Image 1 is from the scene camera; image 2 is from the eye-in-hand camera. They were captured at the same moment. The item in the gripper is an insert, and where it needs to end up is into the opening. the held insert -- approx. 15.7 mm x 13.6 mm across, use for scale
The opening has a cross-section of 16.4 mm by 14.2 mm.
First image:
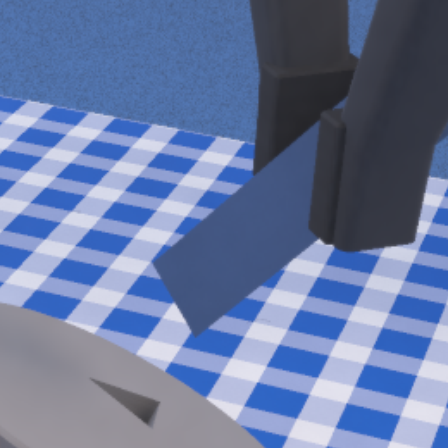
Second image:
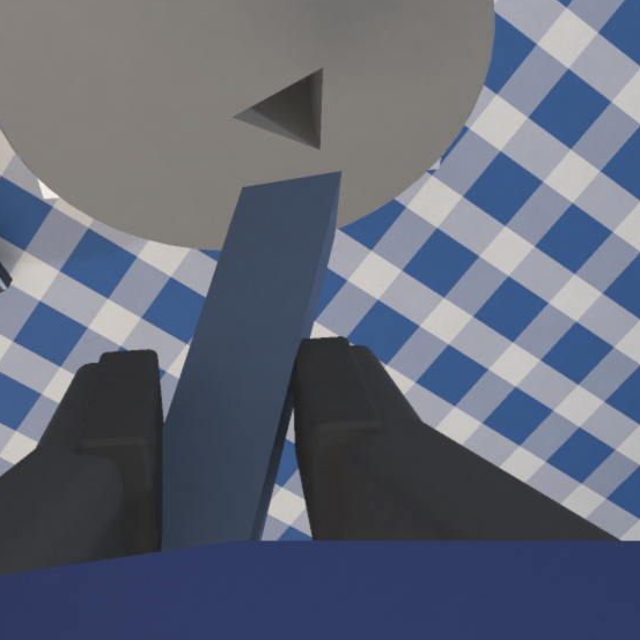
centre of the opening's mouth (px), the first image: [133, 402]
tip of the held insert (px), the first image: [187, 301]
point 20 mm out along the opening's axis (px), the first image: [189, 307]
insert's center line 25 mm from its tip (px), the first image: [297, 211]
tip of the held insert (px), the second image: [305, 199]
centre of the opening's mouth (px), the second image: [291, 112]
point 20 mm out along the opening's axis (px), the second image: [307, 200]
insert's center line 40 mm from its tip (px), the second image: [228, 482]
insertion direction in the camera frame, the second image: [-0.06, -0.71, 0.70]
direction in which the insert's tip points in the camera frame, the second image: [0.26, -0.81, 0.52]
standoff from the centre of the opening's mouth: 20.9 mm
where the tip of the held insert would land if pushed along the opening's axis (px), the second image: [289, 107]
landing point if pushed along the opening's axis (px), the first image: [128, 401]

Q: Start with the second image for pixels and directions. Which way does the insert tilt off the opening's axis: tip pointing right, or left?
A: right

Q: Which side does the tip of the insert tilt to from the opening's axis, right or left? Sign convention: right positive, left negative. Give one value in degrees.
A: +20

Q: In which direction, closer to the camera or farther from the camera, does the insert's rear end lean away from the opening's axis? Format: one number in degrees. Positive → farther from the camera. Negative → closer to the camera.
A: +8

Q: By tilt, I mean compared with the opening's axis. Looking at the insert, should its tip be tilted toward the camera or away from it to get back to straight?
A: away

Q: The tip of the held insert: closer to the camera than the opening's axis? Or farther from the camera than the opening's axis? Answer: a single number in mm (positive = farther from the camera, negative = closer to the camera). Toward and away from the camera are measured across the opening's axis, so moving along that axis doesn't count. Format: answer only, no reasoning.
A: -1.2

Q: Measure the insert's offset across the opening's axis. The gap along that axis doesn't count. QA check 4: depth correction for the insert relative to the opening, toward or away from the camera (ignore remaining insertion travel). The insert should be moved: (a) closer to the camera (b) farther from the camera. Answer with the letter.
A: b

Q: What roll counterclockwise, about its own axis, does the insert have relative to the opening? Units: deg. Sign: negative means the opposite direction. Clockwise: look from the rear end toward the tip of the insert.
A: -1
